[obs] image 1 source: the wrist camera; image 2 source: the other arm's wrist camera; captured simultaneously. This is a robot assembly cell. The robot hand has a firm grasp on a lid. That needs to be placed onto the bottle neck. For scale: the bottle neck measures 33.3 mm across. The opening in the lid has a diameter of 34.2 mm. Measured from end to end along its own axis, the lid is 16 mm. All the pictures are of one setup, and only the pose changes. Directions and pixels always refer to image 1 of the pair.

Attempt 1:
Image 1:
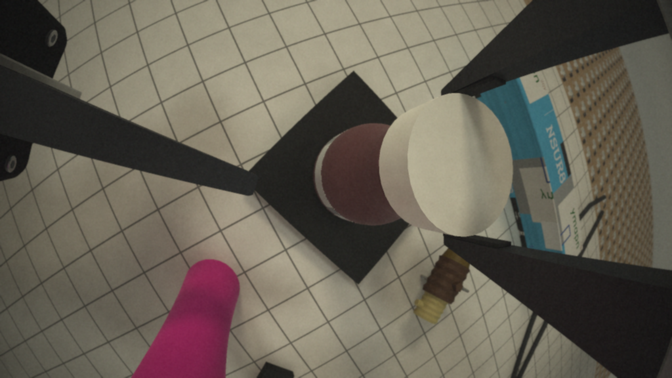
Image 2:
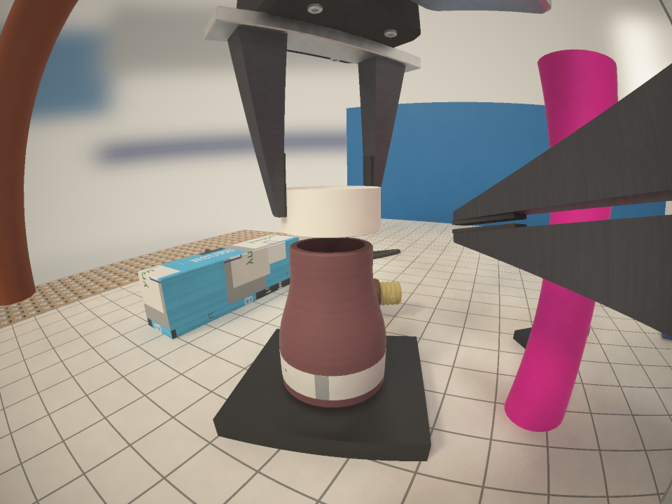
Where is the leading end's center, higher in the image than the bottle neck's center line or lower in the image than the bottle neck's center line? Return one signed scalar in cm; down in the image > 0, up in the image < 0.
0.0
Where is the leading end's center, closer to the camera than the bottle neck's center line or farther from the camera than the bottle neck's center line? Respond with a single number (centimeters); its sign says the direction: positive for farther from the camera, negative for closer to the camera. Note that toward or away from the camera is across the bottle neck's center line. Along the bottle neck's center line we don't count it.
0.0
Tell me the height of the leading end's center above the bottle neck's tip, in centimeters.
0.6 cm

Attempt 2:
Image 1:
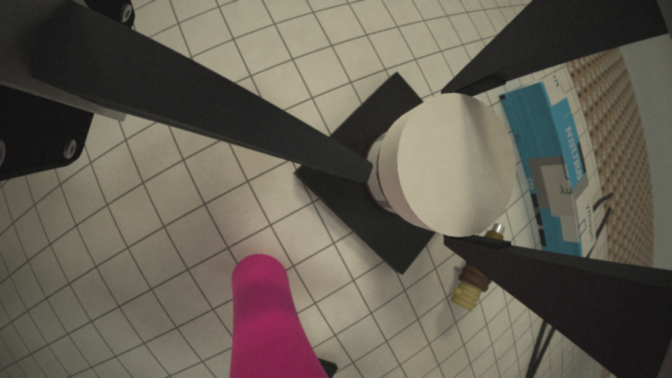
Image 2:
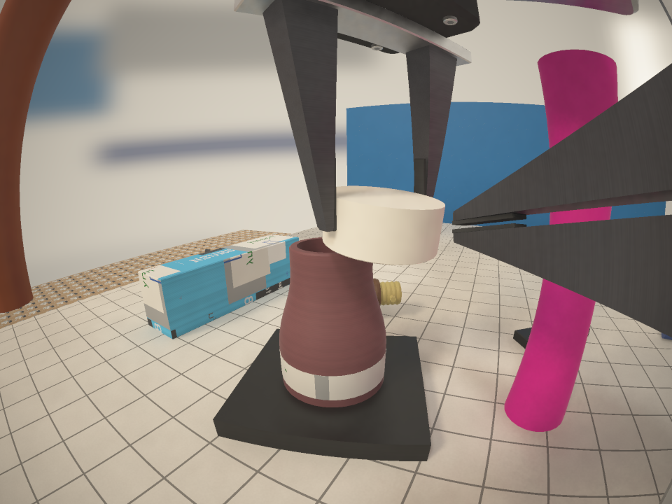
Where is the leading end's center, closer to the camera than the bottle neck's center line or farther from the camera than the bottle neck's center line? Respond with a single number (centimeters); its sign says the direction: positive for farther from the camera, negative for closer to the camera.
-2.5
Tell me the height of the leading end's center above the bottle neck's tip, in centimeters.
0.4 cm

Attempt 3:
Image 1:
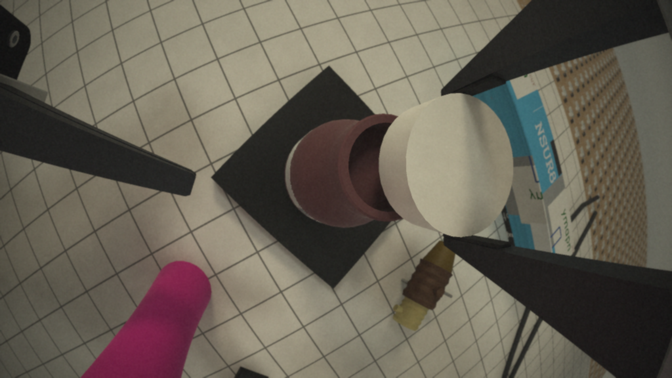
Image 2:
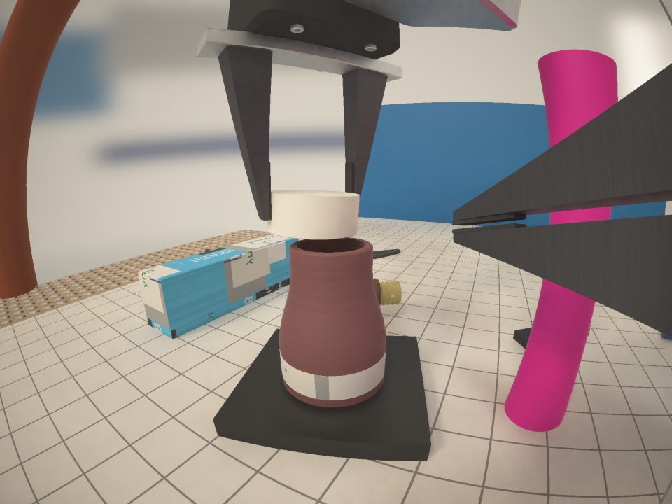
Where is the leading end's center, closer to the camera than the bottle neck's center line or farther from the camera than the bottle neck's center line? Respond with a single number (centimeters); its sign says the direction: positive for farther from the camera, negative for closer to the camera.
+1.4
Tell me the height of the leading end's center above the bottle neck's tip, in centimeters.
0.4 cm

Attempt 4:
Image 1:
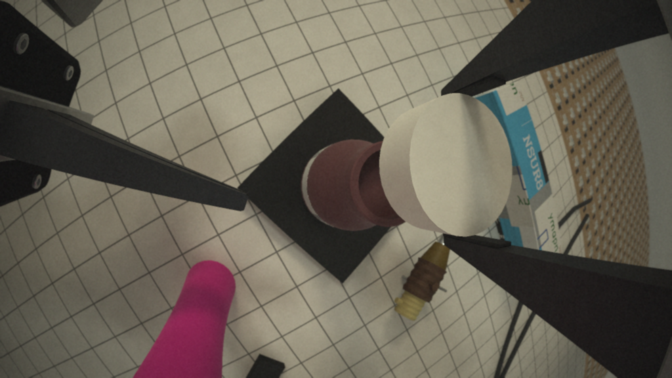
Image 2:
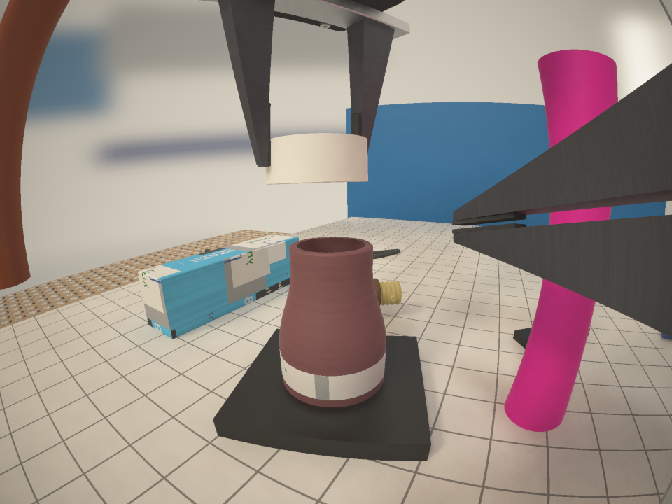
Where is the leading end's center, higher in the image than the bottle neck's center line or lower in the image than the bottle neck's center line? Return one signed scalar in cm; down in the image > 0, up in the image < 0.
-0.4
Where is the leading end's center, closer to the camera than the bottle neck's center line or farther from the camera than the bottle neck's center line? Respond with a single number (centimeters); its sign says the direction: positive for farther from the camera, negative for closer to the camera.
+0.2
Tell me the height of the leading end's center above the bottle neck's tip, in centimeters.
2.4 cm
